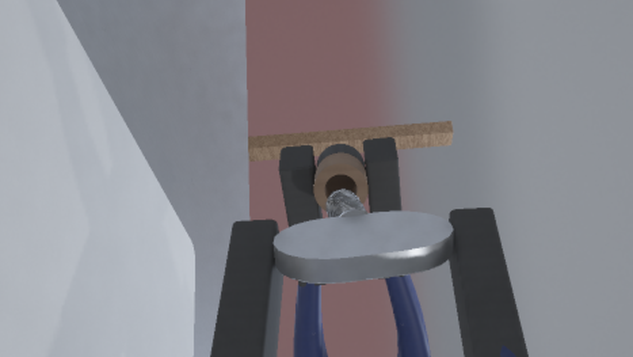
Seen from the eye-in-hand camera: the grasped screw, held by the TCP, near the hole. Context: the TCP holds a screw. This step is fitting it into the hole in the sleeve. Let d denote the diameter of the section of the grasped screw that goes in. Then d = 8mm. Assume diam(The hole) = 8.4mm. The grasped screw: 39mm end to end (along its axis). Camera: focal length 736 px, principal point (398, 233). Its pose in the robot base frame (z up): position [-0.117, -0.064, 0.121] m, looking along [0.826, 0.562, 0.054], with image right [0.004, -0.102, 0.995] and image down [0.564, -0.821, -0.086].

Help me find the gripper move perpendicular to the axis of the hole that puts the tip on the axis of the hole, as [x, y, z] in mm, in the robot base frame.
[2.1, -1.5, -0.5]
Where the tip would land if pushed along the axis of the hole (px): (342, 180)
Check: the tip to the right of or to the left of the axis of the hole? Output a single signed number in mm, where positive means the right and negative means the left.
0.3
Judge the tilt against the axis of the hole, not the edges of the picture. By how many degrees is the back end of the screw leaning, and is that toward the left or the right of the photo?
9°, toward the right.
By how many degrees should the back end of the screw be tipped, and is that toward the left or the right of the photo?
9°, toward the left.
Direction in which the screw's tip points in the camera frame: [-0.23, -0.31, 0.92]
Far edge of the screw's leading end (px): (342, 221)
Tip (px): (342, 205)
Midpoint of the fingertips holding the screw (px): (365, 238)
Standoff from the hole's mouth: 22.5 mm
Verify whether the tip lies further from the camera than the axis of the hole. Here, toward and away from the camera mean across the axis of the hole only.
No
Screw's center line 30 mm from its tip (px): (367, 249)
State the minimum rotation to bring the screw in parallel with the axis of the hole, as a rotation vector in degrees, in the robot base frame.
[7, -5, 0]
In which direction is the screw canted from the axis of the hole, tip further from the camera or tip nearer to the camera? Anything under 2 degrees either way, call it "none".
none
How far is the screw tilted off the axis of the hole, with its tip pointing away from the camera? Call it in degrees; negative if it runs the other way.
1
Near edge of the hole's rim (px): (340, 174)
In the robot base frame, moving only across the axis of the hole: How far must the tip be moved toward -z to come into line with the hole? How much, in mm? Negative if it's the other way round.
0.5
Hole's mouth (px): (340, 190)
